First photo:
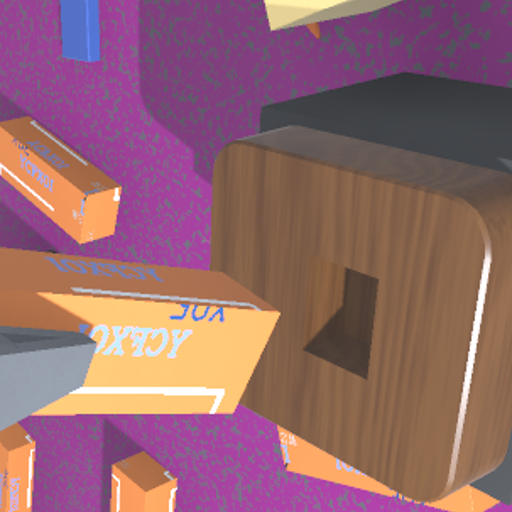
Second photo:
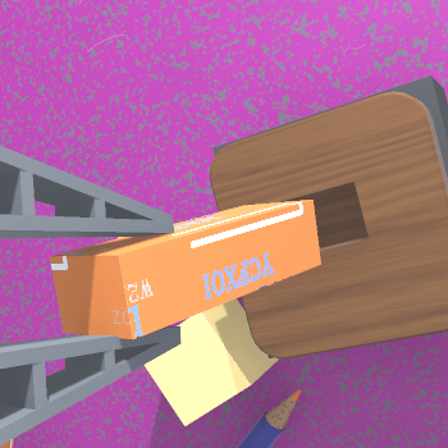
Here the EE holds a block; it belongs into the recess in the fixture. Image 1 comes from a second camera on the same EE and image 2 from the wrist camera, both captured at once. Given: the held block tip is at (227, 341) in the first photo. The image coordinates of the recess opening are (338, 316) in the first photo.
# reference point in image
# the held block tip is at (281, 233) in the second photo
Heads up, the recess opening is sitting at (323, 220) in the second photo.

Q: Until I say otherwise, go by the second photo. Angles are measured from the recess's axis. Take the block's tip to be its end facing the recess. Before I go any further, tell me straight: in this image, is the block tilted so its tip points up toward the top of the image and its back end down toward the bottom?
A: Yes
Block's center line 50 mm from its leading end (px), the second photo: (149, 276)
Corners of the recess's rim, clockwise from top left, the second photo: (280, 201), (354, 181), (369, 239), (294, 257)
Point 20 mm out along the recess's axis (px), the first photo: (269, 343)
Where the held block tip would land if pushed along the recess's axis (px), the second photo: (309, 223)
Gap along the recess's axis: 31.7 mm
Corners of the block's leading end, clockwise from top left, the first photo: (222, 272), (281, 312), (233, 413), (180, 368)
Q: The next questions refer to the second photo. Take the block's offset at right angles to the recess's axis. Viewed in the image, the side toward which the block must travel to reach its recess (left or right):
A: Right
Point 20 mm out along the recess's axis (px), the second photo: (307, 226)
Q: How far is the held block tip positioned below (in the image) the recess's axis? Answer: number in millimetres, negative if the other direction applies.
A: +1.1
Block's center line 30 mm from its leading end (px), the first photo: (110, 335)
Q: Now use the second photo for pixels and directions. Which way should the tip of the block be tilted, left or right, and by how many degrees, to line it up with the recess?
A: Left, 19 degrees
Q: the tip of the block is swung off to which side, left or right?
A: right
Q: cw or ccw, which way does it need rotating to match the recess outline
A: ccw
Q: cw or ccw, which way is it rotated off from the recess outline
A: cw
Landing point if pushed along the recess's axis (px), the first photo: (340, 298)
